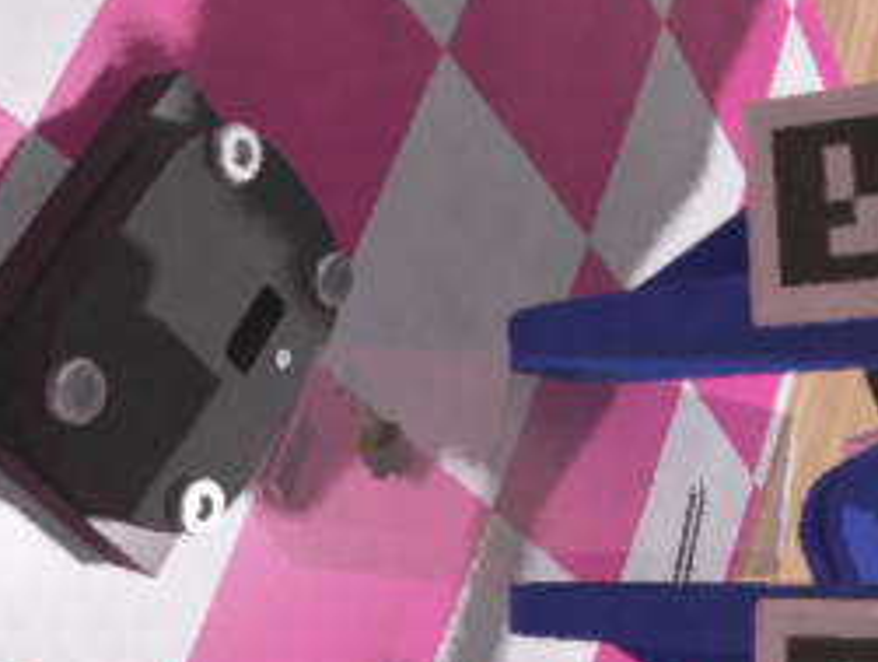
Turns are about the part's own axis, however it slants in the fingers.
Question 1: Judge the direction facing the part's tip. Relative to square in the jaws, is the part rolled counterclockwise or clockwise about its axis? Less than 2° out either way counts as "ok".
Counterclockwise
